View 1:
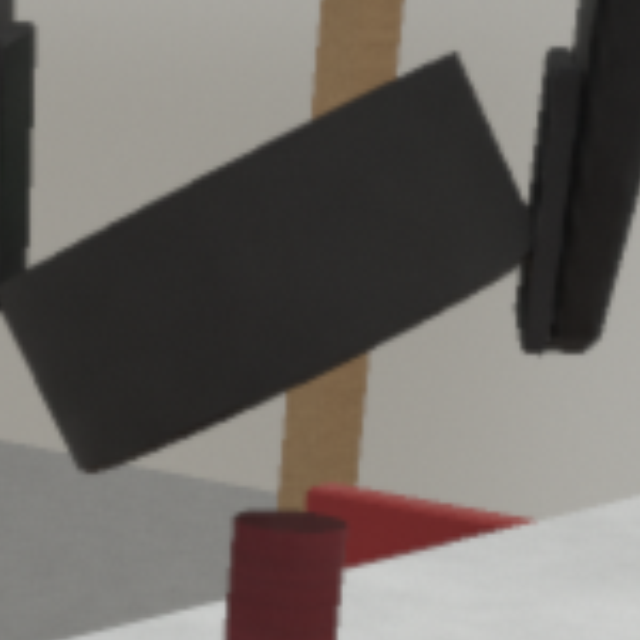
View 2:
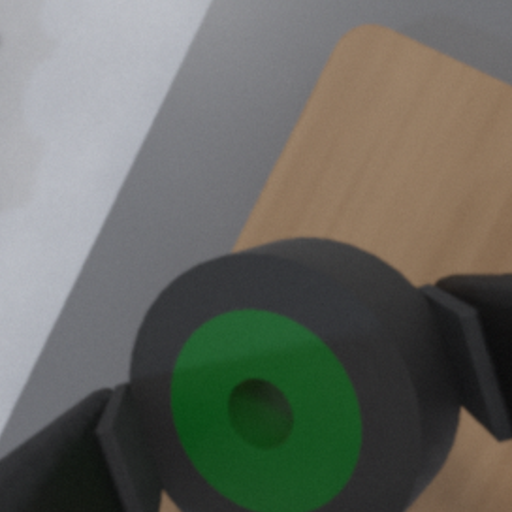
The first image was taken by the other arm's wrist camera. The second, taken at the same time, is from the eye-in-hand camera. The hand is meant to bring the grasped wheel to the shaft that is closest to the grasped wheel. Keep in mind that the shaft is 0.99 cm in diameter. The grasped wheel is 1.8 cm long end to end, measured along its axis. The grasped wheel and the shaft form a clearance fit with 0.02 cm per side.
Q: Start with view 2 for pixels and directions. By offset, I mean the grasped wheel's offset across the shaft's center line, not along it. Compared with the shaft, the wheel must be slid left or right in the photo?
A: Right
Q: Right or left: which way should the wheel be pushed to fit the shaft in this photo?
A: It should be pushed to the right.
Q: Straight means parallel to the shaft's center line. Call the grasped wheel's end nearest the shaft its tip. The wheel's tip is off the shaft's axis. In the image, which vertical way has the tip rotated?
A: Up
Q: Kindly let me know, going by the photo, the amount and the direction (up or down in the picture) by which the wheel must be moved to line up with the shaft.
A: Down, 11 mm
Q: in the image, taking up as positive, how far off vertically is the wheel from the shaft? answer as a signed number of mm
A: +11 mm
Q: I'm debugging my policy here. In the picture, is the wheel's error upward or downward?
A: Upward
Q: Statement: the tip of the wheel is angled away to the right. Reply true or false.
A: true
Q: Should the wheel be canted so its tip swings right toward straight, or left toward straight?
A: Left
